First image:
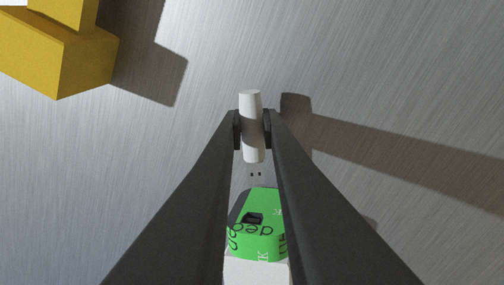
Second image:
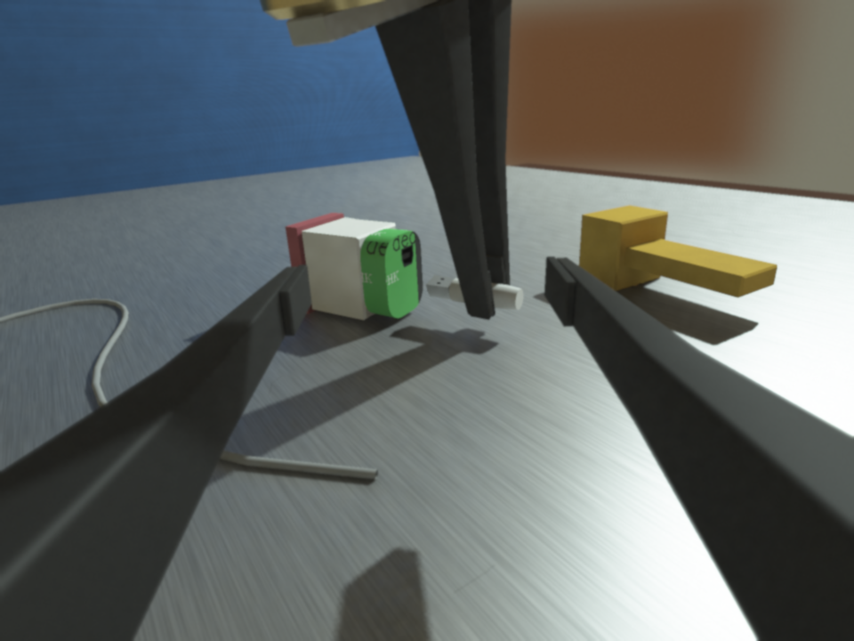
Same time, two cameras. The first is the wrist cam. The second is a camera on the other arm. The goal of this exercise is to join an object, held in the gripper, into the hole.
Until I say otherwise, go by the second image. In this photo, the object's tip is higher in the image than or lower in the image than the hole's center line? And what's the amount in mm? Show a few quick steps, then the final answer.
Tip at [431, 286], hole at [407, 256]
Gap along the axis ≈ 11.5 mm
Pushed straight in, it lands at [410, 282]
Its miss has a component of 26.2 px down in the image
Scale that way ≈ 2.15 px/mm
Offset = 26.2 / 2.15 = 12.2 mm
Final answer: 12.2 mm lower

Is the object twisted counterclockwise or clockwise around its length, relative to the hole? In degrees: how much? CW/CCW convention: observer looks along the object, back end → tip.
14° counterclockwise

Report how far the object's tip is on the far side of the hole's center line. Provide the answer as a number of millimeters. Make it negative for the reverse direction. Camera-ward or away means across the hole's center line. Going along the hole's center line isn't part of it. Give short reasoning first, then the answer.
The second image: tip at [431, 286], hole at [407, 256]
The first image: tip at [256, 181], hole at [252, 218]
Let g be the gap along the axis, d the offset away from the second image's camera, and s the offset downward in the second image
s ≈ 12.2 mm
In the second image it looks 12.5 mm out along the axis: 0.83 g + 0.55 d - 0.02 s = 12.5
In the first image it looks 2.8 mm across the axis (right is positive): -0.81 d + 0.59 s = 2.8
Solving: g = 11.8 mm, d = 5.4 mm
Final answer: 5.4

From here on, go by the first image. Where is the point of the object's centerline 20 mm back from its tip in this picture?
[253, 142]

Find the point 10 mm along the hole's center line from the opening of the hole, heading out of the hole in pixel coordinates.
[251, 199]

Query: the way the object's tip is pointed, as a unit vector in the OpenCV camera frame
[0.07, 0.93, 0.37]

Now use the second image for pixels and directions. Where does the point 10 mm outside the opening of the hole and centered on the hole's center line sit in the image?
[425, 258]

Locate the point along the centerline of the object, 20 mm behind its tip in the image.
[469, 292]

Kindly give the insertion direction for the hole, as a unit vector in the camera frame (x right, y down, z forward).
[-0.85, -0.17, 0.51]

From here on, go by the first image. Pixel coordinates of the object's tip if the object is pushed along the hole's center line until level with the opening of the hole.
[257, 201]
